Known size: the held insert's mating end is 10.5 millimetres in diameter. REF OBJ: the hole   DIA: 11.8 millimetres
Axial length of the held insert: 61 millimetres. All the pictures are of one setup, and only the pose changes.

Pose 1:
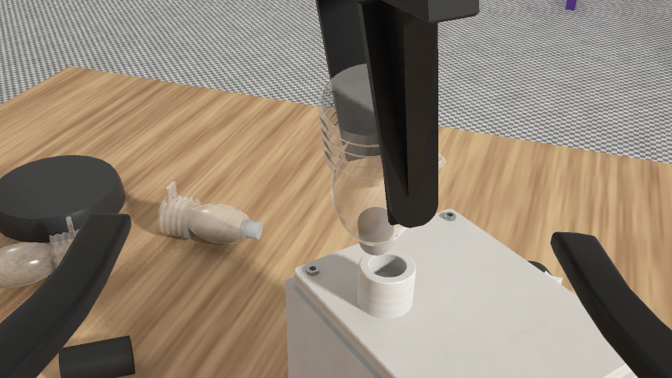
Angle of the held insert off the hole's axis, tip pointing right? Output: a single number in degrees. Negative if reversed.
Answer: 2.8
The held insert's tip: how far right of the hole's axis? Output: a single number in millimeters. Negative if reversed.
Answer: -3.8
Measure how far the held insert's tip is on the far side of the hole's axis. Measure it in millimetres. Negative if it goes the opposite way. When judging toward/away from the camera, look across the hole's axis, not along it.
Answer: -1.2
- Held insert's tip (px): (376, 241)
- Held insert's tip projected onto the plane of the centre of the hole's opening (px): (374, 266)

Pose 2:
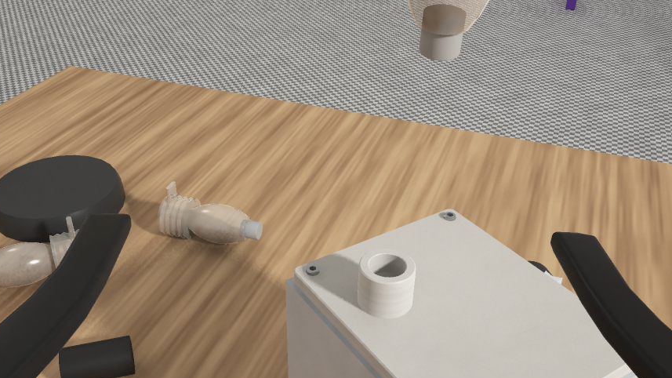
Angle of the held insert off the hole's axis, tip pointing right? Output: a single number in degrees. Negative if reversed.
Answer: -1.7
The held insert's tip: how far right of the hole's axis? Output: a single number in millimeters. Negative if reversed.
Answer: 9.1
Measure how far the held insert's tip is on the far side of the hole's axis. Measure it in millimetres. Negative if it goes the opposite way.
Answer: 3.3
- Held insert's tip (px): (439, 52)
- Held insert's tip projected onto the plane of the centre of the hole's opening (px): (417, 261)

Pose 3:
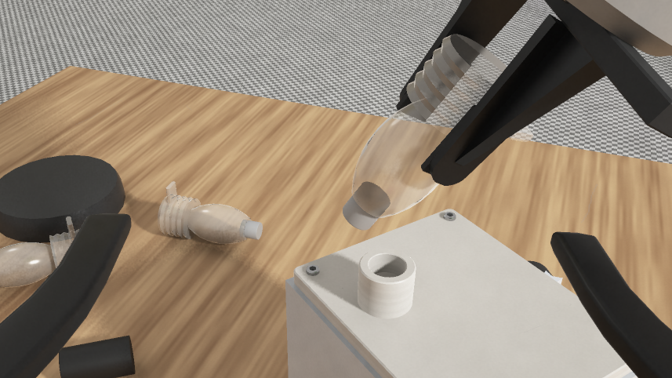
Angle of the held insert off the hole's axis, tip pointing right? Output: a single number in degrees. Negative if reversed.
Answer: -31.6
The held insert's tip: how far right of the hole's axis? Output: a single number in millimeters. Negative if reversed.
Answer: -10.5
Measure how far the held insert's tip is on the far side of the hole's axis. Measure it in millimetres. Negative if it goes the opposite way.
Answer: 4.3
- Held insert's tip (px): (356, 217)
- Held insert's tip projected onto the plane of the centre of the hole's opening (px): (354, 254)

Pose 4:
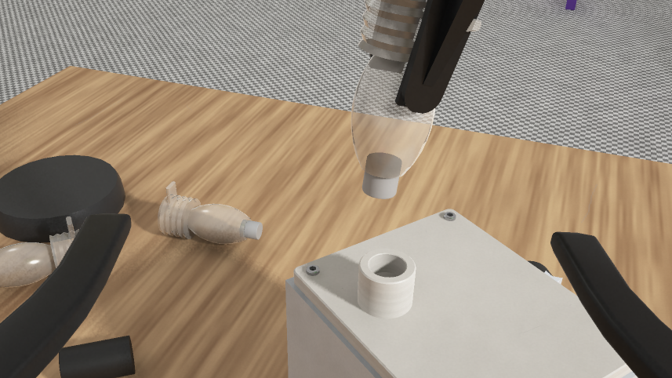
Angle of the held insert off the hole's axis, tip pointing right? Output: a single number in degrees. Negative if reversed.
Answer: -5.6
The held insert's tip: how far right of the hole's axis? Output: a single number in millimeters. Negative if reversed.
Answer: -4.2
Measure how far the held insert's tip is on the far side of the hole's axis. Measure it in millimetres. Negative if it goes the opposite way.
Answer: 8.1
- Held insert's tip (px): (378, 191)
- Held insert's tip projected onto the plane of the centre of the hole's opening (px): (375, 248)

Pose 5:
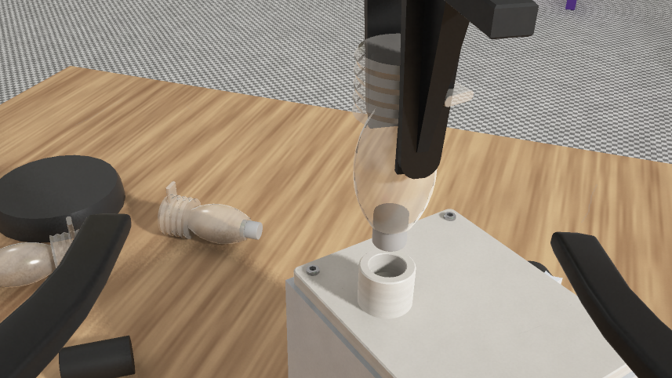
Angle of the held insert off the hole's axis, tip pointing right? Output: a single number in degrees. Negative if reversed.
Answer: 0.0
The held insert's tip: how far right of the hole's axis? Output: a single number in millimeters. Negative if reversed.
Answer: 0.0
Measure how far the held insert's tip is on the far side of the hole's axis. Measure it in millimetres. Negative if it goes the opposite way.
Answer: 0.0
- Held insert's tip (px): (389, 241)
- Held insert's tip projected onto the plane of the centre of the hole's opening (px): (387, 264)

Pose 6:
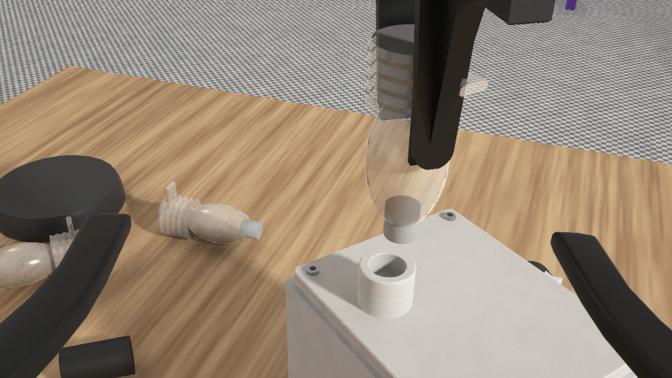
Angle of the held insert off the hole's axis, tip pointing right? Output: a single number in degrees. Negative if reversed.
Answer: 0.0
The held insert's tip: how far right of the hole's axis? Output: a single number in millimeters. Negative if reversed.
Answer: 3.2
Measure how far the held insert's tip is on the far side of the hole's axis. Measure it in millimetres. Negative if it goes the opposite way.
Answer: 1.2
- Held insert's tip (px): (400, 234)
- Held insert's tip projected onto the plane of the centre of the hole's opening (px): (397, 263)

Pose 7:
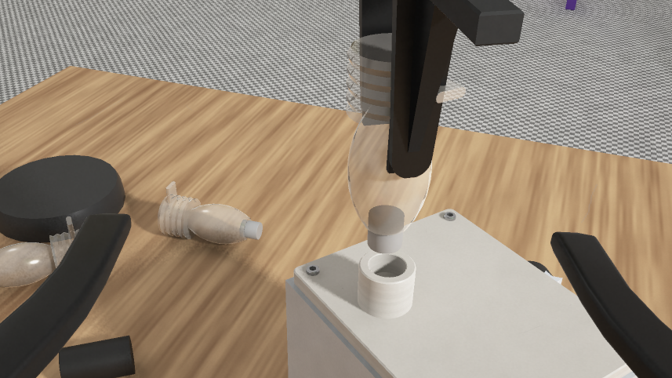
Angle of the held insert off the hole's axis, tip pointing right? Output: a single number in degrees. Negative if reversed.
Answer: 0.5
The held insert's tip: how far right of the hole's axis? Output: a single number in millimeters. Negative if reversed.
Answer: -1.3
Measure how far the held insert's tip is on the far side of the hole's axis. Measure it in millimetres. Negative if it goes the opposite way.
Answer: -2.2
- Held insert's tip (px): (384, 244)
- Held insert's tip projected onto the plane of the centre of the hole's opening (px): (382, 268)

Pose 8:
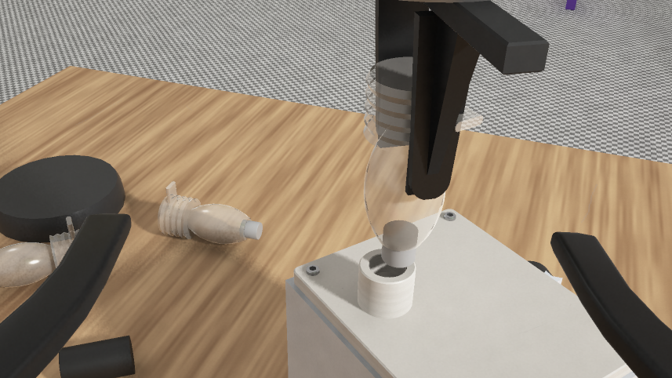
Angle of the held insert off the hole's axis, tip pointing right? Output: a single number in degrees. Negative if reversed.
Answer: 0.0
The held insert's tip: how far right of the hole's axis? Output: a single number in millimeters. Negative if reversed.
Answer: 3.2
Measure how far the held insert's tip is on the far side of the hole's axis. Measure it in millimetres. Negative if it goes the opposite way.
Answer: 1.3
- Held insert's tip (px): (398, 257)
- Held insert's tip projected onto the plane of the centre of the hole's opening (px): (397, 263)
